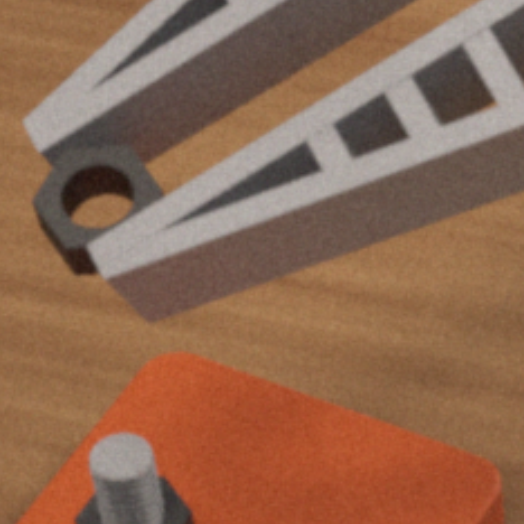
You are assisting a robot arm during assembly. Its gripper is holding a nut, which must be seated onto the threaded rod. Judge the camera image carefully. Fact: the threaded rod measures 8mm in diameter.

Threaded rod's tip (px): (120, 455)
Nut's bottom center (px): (106, 226)
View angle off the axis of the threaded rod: 43 deg
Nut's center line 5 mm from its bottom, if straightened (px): (100, 194)
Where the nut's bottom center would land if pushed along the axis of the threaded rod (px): (150, 441)
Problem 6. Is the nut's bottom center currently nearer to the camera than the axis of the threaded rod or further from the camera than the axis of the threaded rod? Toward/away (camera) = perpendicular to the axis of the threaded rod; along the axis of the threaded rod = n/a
Further
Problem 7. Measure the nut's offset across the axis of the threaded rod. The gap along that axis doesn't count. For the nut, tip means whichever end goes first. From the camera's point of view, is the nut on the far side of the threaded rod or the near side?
The far side
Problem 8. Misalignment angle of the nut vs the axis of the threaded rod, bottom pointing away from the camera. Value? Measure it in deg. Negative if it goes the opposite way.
15
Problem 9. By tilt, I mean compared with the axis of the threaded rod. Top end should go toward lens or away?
away
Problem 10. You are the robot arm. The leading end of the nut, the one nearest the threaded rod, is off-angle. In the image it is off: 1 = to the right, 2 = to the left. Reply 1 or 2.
1
